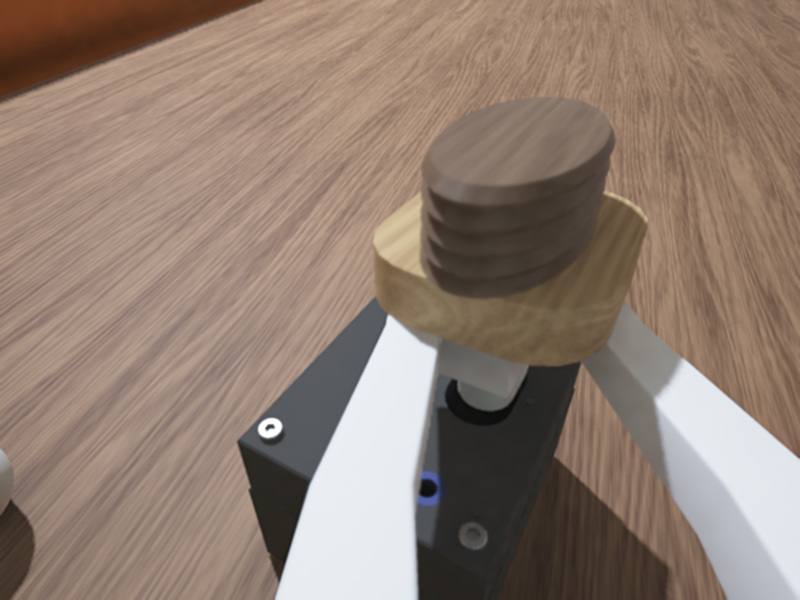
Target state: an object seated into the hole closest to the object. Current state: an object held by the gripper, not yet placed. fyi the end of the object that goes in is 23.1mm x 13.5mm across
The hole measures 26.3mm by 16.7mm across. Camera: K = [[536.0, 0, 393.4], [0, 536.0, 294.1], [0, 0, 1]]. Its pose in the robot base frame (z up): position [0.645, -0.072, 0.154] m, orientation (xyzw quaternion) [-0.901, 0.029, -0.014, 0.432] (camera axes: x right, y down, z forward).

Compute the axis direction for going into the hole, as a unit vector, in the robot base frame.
[0.00, 0.00, -1.00]
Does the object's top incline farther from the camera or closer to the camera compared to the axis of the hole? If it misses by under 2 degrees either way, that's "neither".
Farther
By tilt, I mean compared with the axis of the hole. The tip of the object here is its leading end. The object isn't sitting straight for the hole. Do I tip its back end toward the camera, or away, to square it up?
Toward
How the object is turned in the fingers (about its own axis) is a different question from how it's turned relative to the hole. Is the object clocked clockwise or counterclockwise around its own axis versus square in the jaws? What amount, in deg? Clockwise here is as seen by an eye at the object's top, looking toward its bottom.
30 degrees clockwise
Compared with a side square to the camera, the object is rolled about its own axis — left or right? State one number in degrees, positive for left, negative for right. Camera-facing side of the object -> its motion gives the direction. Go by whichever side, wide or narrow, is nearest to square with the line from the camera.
16
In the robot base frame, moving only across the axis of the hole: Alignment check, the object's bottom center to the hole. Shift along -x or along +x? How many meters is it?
0.0017 m -x
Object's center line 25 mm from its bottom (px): (503, 296)
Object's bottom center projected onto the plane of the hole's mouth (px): (492, 381)
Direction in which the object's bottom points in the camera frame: [0.01, 0.82, 0.57]
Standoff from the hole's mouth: 0.0008 m
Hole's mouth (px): (486, 384)
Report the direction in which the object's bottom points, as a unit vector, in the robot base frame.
[0.01, -0.07, -1.00]
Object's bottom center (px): (493, 379)
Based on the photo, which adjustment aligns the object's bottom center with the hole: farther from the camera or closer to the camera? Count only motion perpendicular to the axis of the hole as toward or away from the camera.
Closer
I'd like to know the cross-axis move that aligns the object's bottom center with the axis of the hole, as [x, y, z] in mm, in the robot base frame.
[-1.7, -1.0, 0.0]
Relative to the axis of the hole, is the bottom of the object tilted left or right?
Right
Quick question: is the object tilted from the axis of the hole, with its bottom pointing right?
Yes
